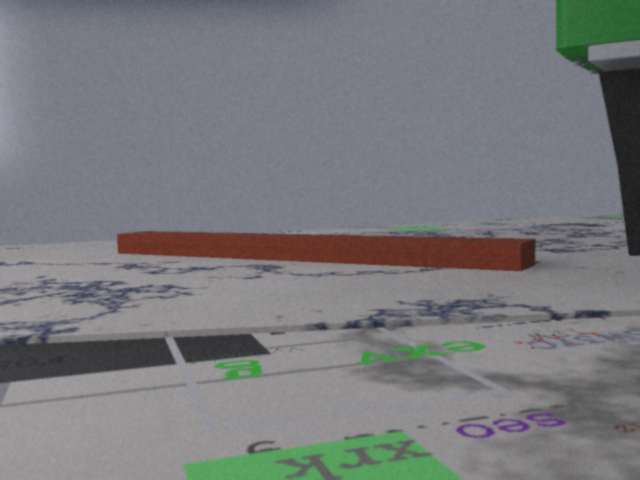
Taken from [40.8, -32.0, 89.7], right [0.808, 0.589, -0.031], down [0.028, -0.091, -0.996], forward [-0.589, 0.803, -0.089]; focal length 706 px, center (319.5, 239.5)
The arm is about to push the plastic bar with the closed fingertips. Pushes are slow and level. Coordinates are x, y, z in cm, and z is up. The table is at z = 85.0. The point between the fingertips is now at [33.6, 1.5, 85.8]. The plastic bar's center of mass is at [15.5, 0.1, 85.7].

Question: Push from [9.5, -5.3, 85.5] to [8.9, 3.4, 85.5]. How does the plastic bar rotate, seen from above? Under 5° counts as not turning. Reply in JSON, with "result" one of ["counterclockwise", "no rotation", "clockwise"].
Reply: {"result": "clockwise"}
